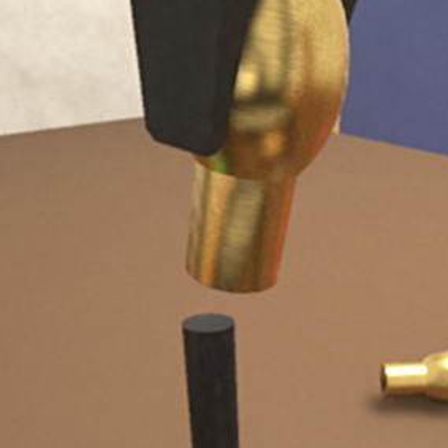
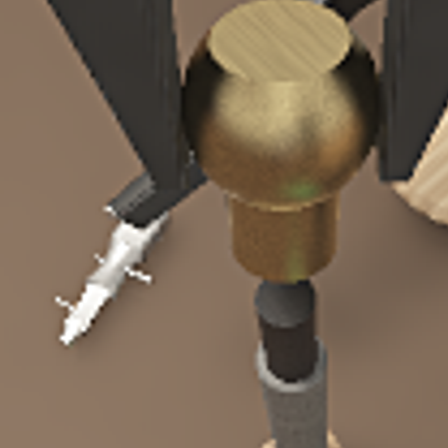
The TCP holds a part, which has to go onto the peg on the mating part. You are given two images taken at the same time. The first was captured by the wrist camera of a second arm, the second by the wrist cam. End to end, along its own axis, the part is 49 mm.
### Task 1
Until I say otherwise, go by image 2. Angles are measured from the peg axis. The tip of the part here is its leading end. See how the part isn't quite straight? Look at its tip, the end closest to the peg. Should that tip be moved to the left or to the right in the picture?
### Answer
Right

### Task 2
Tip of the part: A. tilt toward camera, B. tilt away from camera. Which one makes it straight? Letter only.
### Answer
B

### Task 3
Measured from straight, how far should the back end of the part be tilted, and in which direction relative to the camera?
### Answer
12°, toward the camera

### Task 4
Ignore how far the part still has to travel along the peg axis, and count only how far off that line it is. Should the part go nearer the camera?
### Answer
Yes

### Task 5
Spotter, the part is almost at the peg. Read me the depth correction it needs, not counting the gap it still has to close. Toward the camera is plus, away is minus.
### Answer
+6.5 mm

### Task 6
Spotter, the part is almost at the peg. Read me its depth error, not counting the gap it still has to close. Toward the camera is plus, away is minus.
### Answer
-6.5 mm
